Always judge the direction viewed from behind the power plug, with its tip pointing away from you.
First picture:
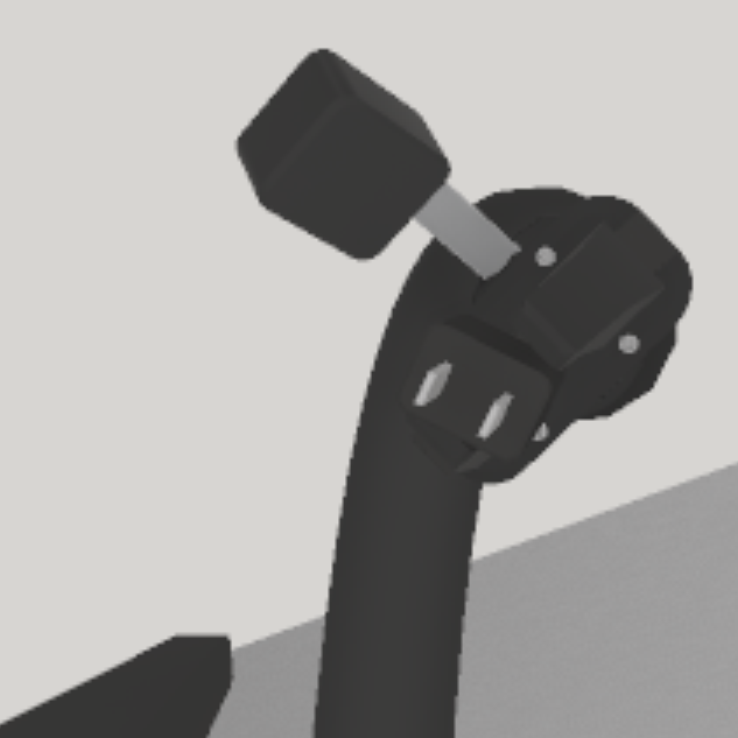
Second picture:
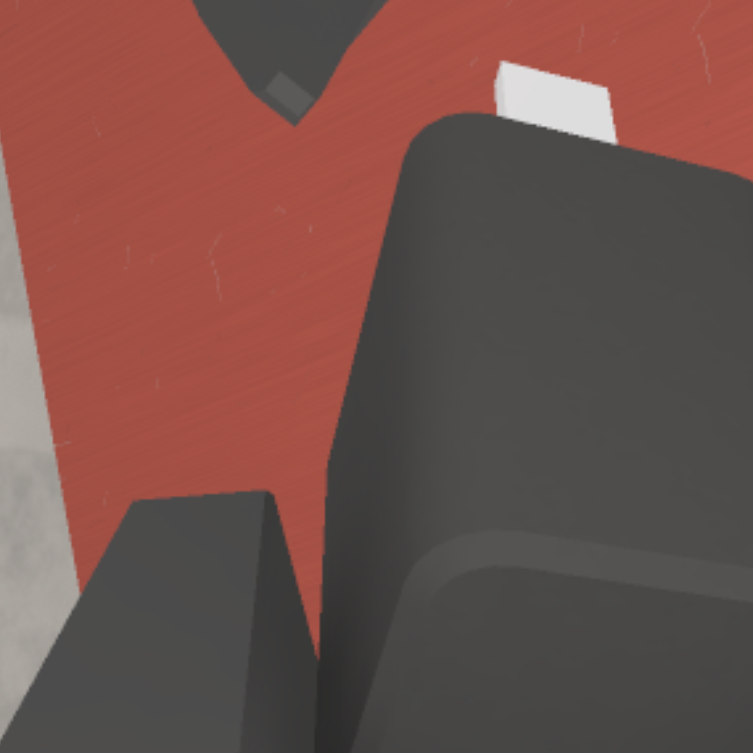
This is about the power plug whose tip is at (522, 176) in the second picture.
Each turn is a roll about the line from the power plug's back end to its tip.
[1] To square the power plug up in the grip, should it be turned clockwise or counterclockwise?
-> counterclockwise
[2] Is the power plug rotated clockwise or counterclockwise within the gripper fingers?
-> clockwise
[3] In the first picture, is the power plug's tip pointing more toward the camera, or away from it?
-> toward
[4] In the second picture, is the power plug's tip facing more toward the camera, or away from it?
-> away
